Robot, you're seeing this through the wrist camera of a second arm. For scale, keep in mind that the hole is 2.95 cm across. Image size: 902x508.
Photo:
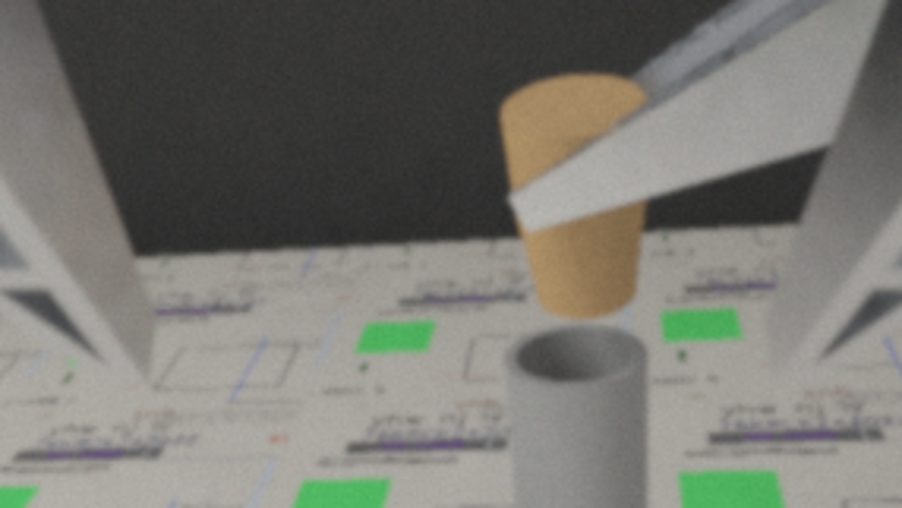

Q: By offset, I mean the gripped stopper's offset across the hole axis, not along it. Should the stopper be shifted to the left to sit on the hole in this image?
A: Yes
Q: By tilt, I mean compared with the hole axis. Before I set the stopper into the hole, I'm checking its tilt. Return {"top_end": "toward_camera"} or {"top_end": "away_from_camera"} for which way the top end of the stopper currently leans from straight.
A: {"top_end": "toward_camera"}
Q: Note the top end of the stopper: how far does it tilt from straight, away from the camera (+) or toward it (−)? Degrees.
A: -10°
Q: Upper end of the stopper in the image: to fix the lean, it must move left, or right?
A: right
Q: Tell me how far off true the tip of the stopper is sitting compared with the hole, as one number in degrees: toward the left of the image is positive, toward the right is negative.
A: -2°
